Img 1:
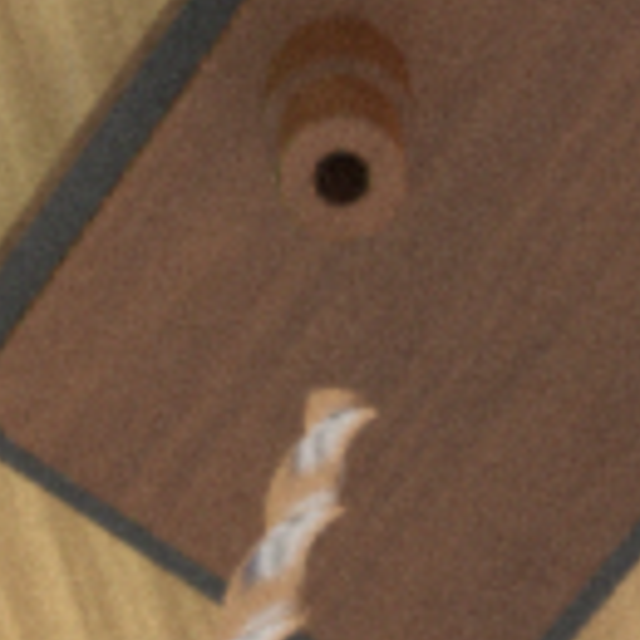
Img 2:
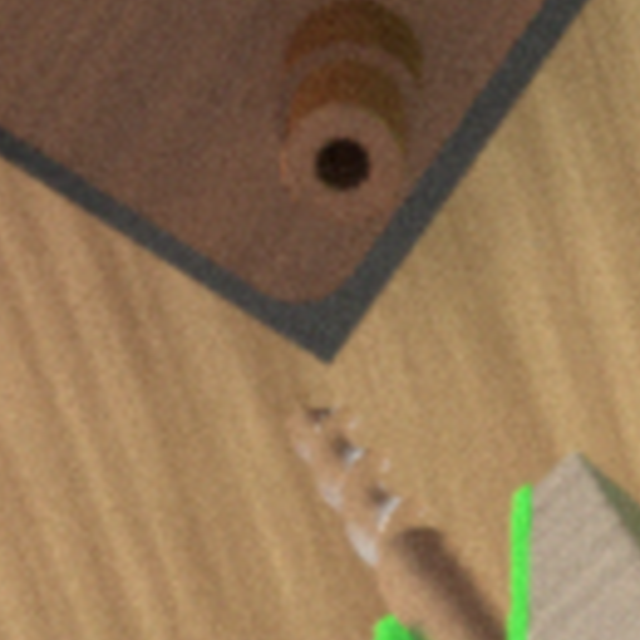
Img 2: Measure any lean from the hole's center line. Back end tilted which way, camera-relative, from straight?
Toward the camera.
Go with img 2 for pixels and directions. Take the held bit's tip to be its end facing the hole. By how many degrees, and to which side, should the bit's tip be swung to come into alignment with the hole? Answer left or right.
10 degrees, right
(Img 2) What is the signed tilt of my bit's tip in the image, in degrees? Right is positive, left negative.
-10°
